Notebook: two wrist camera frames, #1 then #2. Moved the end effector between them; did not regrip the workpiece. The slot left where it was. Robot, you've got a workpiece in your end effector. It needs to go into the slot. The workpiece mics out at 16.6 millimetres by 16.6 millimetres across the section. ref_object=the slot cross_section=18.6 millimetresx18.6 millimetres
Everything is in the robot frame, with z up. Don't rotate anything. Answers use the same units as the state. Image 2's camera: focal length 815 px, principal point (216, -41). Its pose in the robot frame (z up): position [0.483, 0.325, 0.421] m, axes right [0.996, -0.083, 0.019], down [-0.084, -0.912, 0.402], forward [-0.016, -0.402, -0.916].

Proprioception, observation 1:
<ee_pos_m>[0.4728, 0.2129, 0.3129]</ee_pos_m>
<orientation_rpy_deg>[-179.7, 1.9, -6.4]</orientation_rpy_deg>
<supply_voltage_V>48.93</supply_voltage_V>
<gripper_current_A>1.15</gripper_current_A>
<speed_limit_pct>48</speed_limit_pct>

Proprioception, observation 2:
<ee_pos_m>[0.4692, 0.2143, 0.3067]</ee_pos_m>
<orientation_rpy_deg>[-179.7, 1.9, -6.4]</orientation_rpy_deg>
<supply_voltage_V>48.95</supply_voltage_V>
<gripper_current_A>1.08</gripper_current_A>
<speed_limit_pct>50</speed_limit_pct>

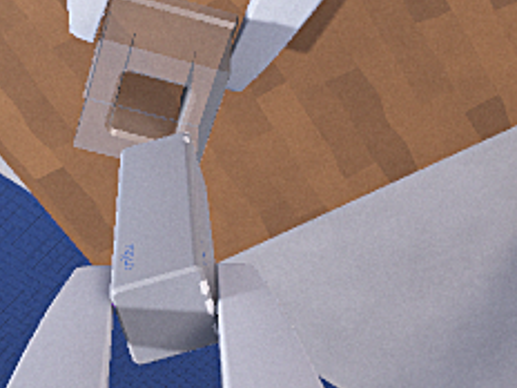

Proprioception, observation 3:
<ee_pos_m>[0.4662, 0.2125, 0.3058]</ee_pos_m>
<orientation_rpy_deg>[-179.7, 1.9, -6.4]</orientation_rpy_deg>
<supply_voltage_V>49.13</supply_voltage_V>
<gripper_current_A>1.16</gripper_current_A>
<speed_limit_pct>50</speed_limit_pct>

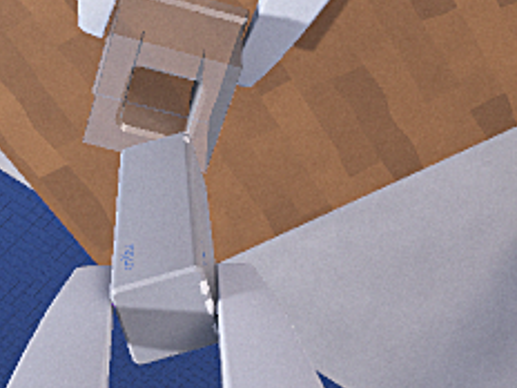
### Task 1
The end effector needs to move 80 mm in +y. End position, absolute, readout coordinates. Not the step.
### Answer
[0.4662, 0.2925, 0.3058]
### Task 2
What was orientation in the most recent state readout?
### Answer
[-179.7, 1.9, -6.4]
